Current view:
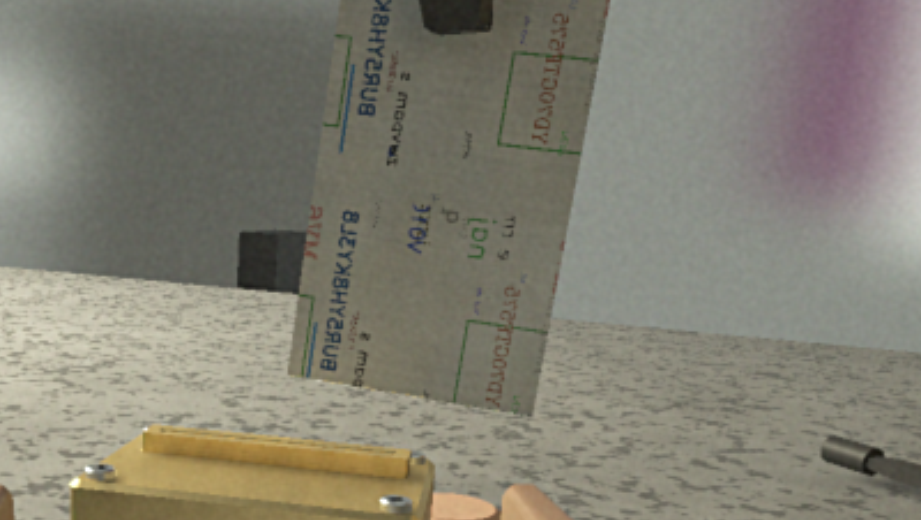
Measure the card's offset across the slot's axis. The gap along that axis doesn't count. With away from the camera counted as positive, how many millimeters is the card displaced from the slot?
-7.3 mm

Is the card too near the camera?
Yes

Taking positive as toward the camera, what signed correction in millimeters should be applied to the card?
-7.3 mm

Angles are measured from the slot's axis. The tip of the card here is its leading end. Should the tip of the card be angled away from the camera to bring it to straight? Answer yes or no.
yes

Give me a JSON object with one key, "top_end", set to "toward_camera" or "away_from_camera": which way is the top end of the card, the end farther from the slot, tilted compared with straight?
{"top_end": "away_from_camera"}

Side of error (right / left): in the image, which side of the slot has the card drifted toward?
Right

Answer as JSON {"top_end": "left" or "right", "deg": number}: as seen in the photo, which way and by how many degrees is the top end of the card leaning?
{"top_end": "right", "deg": 5}
